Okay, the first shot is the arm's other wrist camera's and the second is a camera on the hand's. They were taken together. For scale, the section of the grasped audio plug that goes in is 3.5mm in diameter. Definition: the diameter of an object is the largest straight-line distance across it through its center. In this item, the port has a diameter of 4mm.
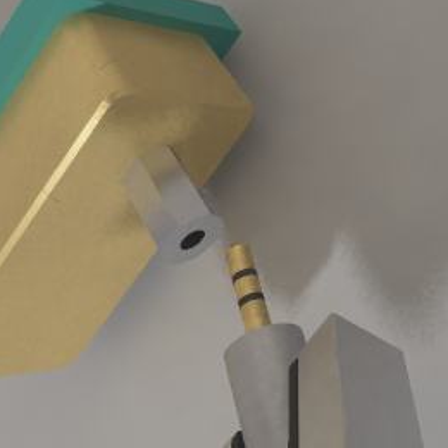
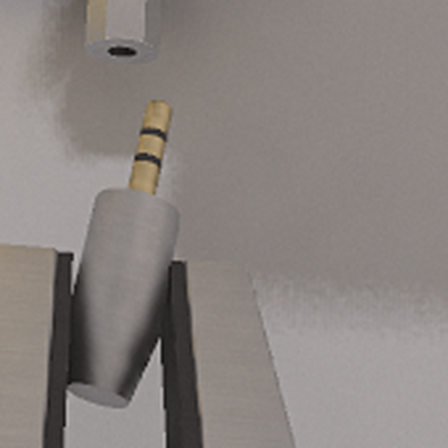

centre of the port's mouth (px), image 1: [192, 239]
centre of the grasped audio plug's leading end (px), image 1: [236, 248]
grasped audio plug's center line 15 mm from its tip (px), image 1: [265, 352]
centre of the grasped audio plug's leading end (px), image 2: [160, 104]
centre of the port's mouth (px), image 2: [122, 51]
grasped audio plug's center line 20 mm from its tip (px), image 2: [127, 258]
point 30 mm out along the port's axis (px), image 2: [109, 300]
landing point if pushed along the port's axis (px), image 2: [161, 55]
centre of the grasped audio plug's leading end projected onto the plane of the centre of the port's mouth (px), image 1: [214, 212]

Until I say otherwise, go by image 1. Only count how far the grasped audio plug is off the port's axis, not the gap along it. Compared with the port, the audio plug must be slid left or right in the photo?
Left

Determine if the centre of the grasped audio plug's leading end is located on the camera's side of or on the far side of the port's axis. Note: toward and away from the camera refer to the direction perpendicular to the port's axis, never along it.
camera's side

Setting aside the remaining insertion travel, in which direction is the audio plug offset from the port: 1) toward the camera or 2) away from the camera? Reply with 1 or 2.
1

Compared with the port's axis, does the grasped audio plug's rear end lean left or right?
left

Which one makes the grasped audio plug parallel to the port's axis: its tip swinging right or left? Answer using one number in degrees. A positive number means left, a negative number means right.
15

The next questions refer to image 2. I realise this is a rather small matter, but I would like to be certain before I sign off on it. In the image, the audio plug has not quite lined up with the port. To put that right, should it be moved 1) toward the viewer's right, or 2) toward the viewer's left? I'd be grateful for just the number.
2
